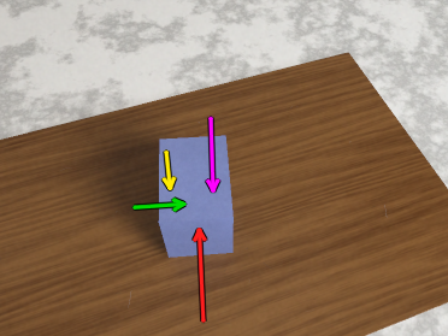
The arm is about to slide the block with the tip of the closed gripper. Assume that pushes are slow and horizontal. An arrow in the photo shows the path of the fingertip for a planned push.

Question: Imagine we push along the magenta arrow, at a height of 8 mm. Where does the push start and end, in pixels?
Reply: From (210, 118) to (213, 190)

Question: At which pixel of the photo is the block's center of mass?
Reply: (197, 197)

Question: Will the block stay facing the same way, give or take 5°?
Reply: No
